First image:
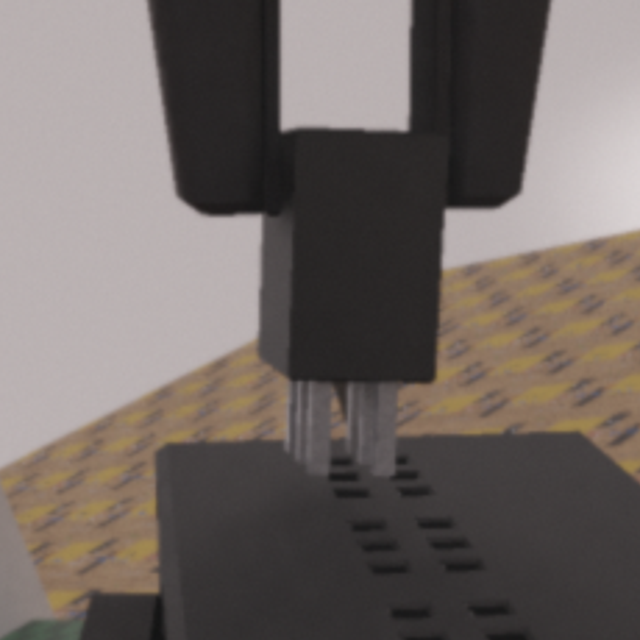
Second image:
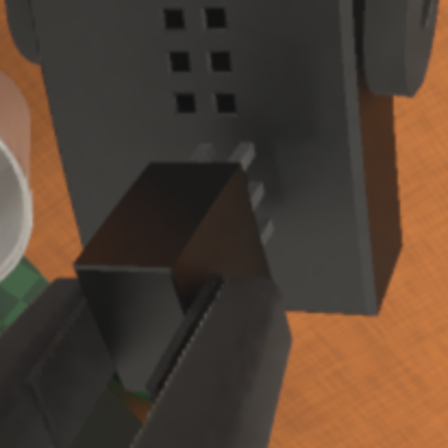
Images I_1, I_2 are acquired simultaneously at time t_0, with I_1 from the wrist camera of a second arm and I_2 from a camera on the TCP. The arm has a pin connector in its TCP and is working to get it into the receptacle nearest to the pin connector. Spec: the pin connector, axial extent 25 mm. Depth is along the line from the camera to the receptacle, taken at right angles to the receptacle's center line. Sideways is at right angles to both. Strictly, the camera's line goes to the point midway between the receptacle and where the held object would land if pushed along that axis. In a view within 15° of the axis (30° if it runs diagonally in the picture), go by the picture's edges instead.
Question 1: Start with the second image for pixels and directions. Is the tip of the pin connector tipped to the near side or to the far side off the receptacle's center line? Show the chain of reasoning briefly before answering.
If it were straight, the pin connector would be seen about 36° from end-on
It's seen about 41° from end-on
Its back end leans 41 - 36 = 5° to the far side, so its tip points to the near side
So: near side
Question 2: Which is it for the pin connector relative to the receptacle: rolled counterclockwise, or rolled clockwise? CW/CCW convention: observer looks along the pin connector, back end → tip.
counterclockwise
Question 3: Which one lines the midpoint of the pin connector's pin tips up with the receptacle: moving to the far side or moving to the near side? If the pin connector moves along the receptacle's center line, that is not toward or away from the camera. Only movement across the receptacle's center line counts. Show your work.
The second image: tip at [237, 187], receptacle at [221, 212]
The first image: tip at [337, 462], receptacle at [375, 475]
Let g be the gap along the axis, d the offset away from the second image's camera, and s the offset to the right in the second image
s ≈ -0.1 mm
In the second image it looks -3.4 mm out along the axis: 0.61 g + 0.79 d = -3.4
In the first image it looks 1.0 mm out along the axis: 0.97 g + 0.22 d + 0.13 s = 1.0
Solving: g = 2.4 mm, d = -6.2 mm
So: far side
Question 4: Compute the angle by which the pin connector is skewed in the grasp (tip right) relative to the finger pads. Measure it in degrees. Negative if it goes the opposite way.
3
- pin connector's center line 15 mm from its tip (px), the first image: [345, 271]
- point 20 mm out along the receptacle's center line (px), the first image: [377, 232]
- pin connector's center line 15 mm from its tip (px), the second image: [185, 268]
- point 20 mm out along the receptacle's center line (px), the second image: [158, 310]
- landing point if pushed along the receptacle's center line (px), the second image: [244, 176]
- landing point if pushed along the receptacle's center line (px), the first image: [337, 493]
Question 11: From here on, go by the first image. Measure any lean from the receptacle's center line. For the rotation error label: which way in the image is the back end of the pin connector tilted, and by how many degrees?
Right, 2°
